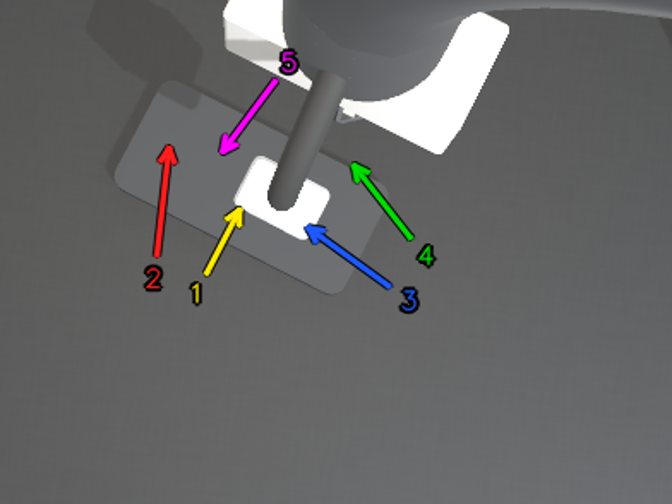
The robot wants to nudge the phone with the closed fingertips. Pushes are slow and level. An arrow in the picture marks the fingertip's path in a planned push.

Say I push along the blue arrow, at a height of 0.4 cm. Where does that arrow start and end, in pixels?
From (389, 286) to (308, 228)

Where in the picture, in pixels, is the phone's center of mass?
(251, 187)

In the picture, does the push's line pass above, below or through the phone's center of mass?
Through it

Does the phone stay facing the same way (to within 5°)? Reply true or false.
true
